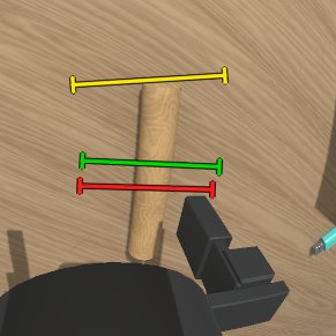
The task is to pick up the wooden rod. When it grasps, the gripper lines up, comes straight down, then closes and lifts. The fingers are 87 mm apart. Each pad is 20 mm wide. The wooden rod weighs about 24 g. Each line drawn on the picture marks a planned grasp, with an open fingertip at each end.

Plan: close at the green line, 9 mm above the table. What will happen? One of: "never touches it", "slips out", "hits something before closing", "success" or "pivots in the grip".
success
